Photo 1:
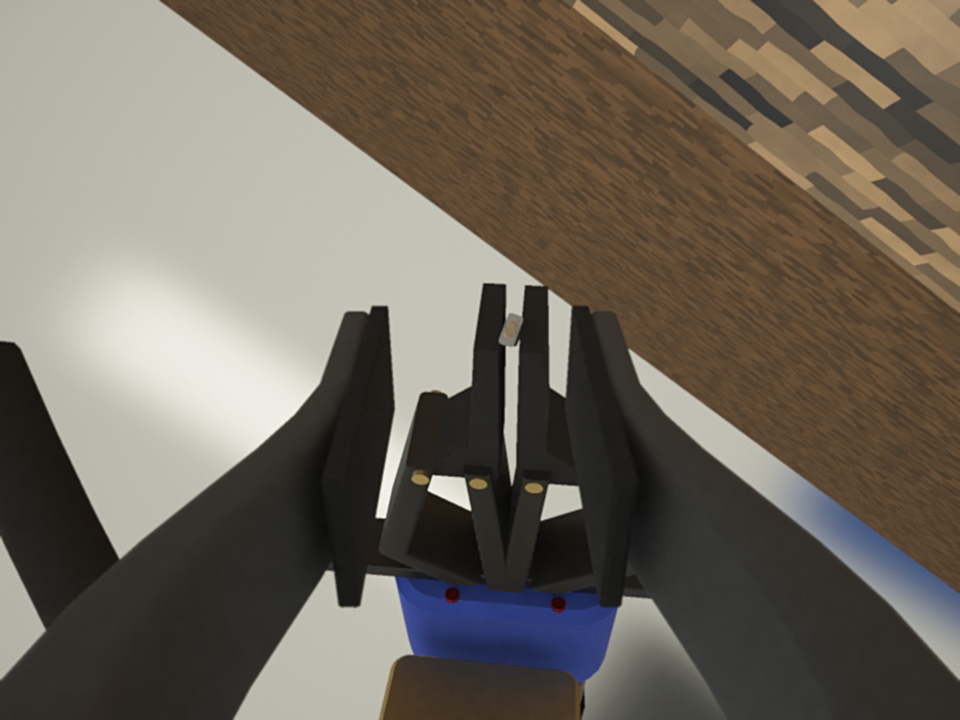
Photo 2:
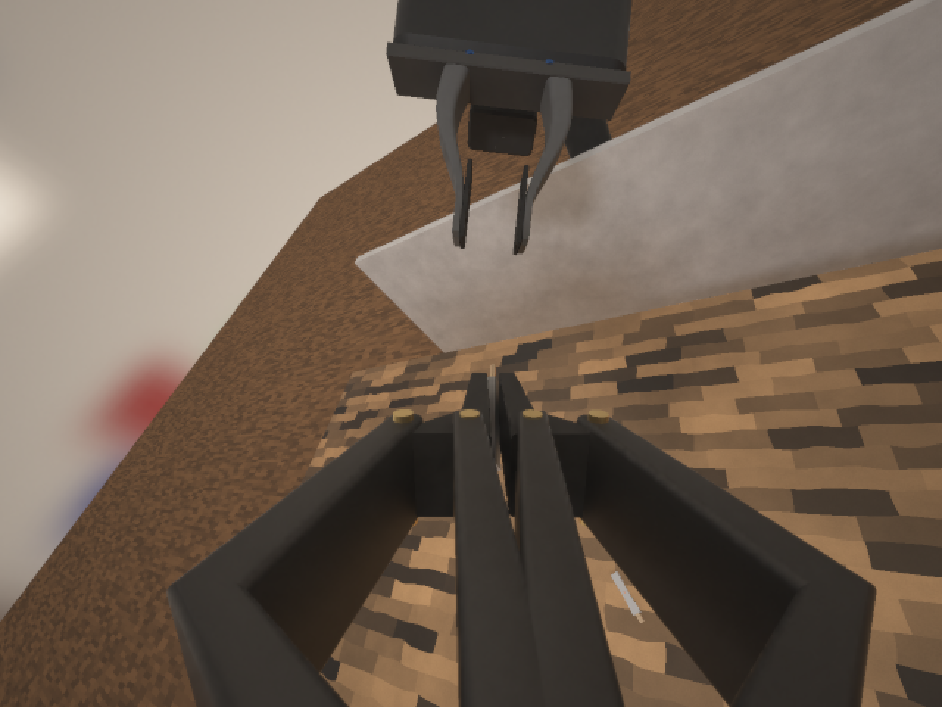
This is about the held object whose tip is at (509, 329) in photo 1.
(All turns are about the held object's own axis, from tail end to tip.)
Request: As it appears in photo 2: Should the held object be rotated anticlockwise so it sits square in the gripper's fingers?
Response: No

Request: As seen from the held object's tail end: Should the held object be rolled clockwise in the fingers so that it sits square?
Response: Yes

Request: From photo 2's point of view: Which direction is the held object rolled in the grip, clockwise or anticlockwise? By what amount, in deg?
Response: Anticlockwise, 17°

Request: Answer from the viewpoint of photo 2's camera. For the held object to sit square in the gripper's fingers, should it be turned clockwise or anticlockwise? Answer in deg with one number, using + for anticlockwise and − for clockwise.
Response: -17
